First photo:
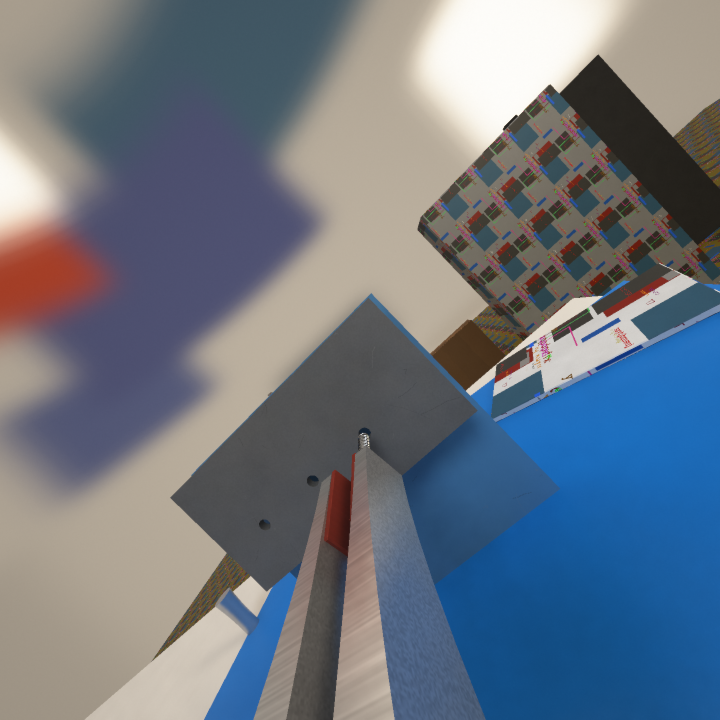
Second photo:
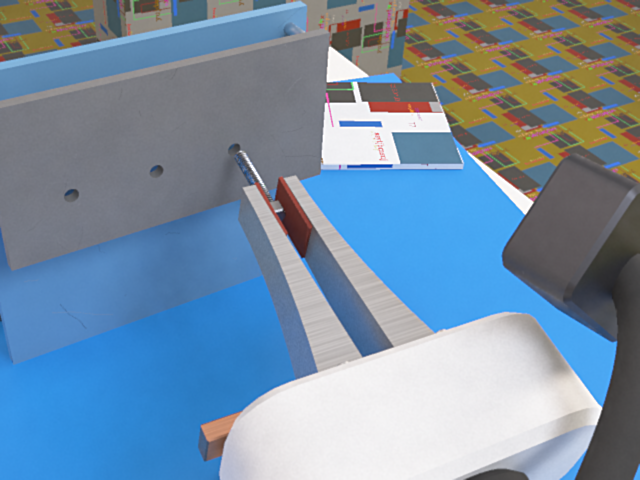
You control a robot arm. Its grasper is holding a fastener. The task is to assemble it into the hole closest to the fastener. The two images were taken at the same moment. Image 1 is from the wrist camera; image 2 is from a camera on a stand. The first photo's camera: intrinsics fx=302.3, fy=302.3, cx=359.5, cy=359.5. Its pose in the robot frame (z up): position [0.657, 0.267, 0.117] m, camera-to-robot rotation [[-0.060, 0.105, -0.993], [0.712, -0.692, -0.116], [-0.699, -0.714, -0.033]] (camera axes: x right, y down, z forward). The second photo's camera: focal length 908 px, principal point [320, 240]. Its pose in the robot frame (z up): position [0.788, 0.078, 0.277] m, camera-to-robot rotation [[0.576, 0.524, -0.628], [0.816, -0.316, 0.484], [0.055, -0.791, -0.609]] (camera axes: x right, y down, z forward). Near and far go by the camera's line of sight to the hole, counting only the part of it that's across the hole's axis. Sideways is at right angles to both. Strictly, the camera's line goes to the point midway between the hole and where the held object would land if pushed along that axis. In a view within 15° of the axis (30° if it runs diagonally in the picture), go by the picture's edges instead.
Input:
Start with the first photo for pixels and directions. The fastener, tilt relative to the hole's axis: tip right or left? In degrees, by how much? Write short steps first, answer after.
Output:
Tip at [363, 437]
10 mm back along its center line: [364, 453]
If it were straight, that would be at [361, 447]
The difference has a component of 3.3 px right
At about 2.61 px/mm, that's 3.3 / 2.61 = 1.3 mm
Its tail end leans asin(1.3 / 10) = 7° that way, so its tip points left
Final answer: left, 7°

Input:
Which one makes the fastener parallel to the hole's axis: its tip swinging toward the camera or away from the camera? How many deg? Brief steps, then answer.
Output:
If it were straight, the fastener would be seen about 23° from end-on
It's seen about 35° from end-on
Its tail end leans 35 - 23 = 12° away from the camera, so its tip points toward the camera
Final answer: away, 12°

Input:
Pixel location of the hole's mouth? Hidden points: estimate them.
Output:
[364, 433]

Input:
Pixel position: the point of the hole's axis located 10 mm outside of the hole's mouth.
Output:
[362, 443]

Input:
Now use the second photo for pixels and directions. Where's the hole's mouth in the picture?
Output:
[234, 149]

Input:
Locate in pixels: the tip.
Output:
[239, 155]

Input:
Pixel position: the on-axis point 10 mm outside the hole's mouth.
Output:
[246, 162]

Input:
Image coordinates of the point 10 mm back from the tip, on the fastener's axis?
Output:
[250, 172]

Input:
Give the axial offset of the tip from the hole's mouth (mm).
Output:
4.6 mm

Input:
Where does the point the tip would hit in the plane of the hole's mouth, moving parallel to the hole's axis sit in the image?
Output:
[234, 149]

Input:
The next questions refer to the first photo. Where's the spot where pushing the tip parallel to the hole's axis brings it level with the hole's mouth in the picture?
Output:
[364, 433]
